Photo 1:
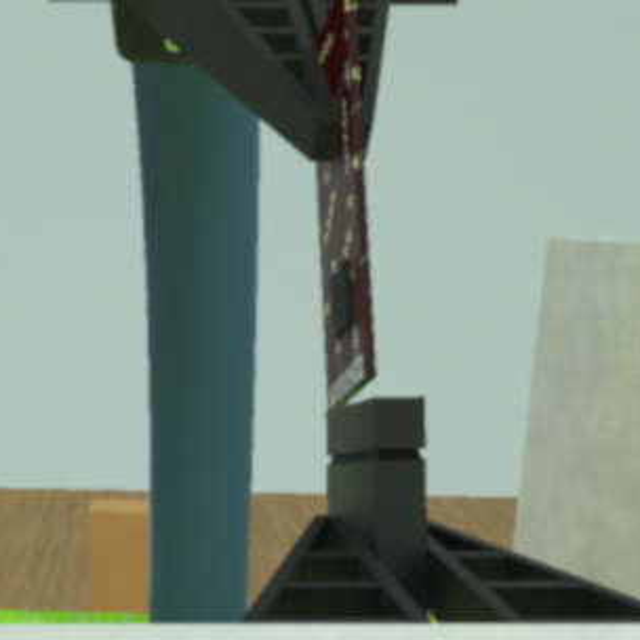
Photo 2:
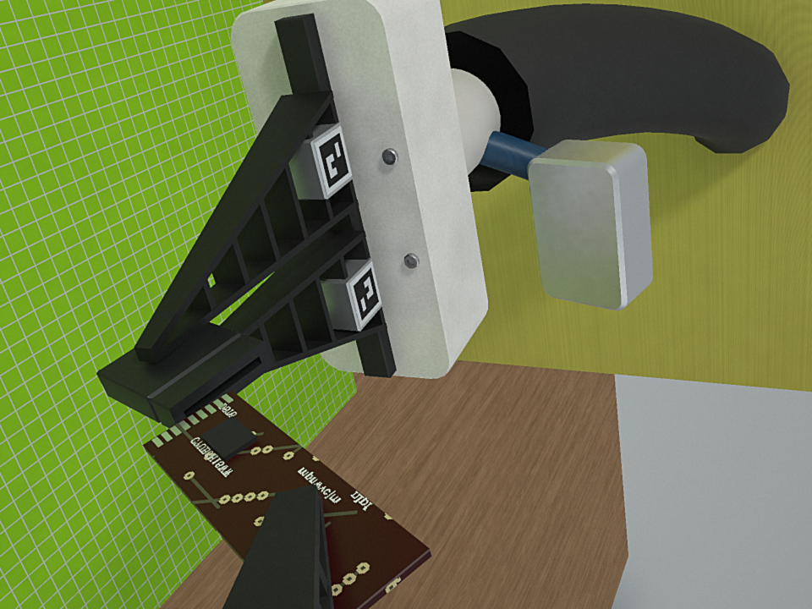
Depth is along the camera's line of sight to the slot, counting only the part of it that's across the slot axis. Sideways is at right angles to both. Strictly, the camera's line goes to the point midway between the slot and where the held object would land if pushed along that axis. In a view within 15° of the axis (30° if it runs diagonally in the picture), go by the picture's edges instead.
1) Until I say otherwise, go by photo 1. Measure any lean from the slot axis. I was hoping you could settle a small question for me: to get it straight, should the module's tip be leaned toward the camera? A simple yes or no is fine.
No
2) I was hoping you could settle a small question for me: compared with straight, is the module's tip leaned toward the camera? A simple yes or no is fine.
Yes
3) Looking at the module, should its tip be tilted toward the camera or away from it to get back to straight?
away
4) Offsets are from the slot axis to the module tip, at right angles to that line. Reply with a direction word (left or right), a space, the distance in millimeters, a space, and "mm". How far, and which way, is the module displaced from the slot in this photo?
left 3.0 mm
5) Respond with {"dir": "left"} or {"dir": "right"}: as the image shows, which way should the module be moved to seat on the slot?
{"dir": "right"}
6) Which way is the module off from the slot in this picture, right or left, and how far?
Left, 3.0 mm
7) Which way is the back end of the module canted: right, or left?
It's canted left.
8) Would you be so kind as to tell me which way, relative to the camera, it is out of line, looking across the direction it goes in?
Away from the camera
